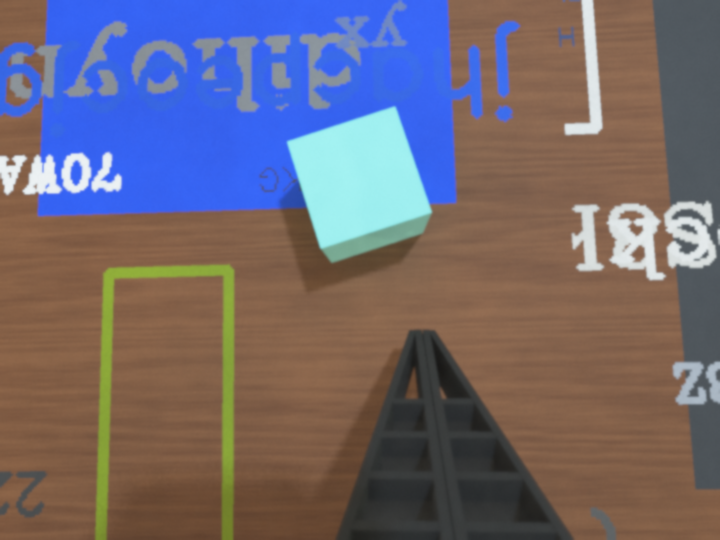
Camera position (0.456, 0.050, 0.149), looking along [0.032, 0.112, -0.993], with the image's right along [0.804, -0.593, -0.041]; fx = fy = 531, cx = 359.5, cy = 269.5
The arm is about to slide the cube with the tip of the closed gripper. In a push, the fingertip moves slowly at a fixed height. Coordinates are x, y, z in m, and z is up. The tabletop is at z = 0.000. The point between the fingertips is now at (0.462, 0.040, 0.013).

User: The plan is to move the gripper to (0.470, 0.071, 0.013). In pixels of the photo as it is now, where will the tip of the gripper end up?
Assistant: (375, 229)

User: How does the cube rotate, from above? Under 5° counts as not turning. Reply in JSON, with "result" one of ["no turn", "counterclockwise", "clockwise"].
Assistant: {"result": "no turn"}
